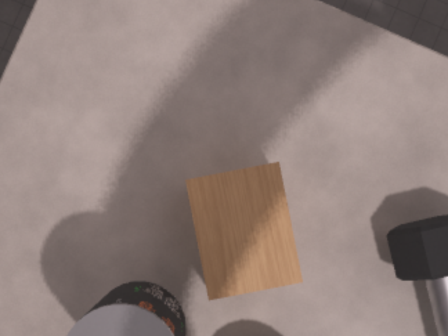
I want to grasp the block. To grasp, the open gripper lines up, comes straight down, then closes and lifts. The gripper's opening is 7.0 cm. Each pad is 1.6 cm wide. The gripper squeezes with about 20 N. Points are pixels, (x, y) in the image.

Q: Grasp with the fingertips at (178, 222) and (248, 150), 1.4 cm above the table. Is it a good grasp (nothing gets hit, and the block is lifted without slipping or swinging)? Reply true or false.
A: false
